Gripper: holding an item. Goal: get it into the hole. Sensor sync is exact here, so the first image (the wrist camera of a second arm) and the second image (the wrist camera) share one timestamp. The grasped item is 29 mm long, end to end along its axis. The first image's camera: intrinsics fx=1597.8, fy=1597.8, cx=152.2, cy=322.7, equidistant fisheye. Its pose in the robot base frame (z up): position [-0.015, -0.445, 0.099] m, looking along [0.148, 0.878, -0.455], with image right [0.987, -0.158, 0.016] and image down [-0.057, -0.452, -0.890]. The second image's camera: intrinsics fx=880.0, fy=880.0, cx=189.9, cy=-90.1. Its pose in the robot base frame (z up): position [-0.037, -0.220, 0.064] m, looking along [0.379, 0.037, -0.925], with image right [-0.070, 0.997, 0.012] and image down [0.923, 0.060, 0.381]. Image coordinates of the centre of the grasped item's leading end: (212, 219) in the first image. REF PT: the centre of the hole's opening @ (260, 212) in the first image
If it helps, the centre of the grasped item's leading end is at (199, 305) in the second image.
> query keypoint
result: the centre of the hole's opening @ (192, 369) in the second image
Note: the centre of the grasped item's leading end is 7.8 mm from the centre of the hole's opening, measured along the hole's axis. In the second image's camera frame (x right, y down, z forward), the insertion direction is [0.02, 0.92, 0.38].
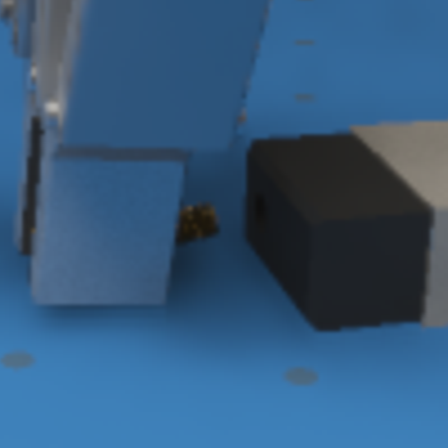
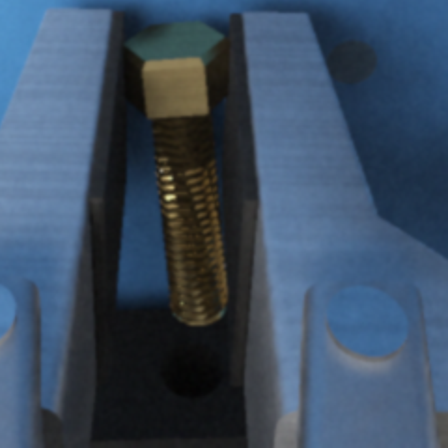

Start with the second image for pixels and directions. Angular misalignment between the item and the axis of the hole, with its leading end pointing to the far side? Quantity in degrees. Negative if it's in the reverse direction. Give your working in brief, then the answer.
If it were straight, the item would be seen about 43° from end-on
It's seen about 50° from end-on
Its tail end leans 50 - 43 = 7° to the far side, so its leading end points to the near side
=> -7

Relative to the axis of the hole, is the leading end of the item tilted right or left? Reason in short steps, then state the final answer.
Leading end at (199, 305)
20 mm back along its center line: (182, 129)
If it were straight, that would be at (195, 142)
The difference has a component of 12.2 px left
At about 10.68 px/mm, that's 12.2 / 10.68 = 1.1 mm
Its tail end leans asin(1.1 / 20) = 3° that way, so its leading end points right
=> right

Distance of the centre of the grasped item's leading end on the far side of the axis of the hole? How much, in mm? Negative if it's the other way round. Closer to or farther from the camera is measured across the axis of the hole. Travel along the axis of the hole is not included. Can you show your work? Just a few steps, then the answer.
The second image: leading end at (199, 305), hole at (192, 369)
The first image: leading end at (212, 219), hole at (260, 212)
Let g be the gap along the axis, d the offset away from the second image's camera, and s the offset to the right in the second image
s ≈ 0.9 mm
In the second image it looks 5.7 mm out along the axis: 0.64 g + 0.77 d - 0.01 s = 5.7
In the first image it looks 7.8 mm out along the axis: 0.95 g + 0.12 d + 0.28 s = 7.8
Solving: g = 7.8 mm, d = 0.9 mm
=> +0.9

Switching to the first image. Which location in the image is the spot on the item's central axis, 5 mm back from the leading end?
(183, 226)

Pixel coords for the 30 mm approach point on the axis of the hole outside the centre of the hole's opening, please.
(79, 228)

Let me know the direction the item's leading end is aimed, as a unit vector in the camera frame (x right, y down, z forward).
[0.95, -0.23, 0.23]

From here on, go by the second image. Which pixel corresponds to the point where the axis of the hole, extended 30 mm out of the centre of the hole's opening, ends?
(184, 129)

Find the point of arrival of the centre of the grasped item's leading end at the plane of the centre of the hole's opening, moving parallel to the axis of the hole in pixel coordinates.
(201, 361)

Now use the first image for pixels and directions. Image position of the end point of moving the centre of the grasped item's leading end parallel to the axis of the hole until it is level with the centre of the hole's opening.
(258, 215)
